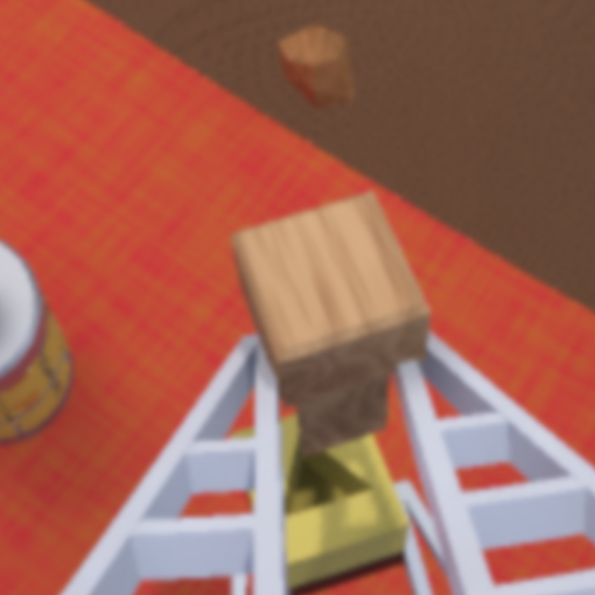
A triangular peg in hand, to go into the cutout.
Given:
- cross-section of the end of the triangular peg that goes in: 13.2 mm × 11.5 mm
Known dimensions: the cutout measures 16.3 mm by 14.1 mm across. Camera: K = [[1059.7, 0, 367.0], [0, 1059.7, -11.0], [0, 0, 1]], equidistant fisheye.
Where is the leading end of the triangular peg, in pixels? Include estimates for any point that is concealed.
x=336, y=423
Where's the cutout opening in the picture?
x=317, y=479
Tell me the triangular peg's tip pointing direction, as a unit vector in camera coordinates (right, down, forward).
[0.00, 0.71, 0.70]
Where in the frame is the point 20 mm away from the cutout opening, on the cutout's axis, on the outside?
x=313, y=432
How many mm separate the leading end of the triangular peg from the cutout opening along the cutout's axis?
18.1 mm
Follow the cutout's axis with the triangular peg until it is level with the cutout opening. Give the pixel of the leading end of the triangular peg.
x=337, y=466
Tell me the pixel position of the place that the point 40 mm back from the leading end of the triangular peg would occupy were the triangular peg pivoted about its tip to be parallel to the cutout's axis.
x=332, y=289
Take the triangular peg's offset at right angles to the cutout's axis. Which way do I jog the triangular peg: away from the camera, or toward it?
toward
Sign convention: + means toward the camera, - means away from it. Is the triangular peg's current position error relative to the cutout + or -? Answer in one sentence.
The error is -.
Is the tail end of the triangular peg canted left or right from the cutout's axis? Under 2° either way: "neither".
neither
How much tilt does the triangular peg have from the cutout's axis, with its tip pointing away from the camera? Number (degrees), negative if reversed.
+2
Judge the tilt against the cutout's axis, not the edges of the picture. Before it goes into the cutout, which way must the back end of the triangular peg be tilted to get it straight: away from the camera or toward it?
The back end must be tilted 2° away from the camera.
